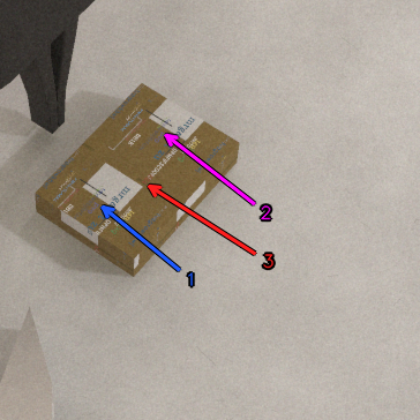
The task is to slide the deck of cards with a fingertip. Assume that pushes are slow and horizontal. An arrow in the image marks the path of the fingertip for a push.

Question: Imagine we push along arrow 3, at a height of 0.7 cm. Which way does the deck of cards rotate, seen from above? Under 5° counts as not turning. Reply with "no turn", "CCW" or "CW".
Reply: no turn
